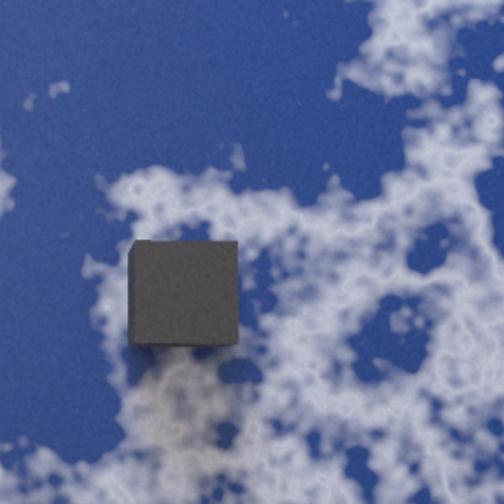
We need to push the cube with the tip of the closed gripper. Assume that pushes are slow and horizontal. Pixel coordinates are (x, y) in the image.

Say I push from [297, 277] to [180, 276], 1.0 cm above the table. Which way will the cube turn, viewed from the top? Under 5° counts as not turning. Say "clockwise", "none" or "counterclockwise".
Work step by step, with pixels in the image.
In the image, it goes mostly left.
The center of mass is at [180, 296].
The push's line passes above the center of mass.
Pushing left, above the center of mass, turns it counterclockwise.
Answer: counterclockwise
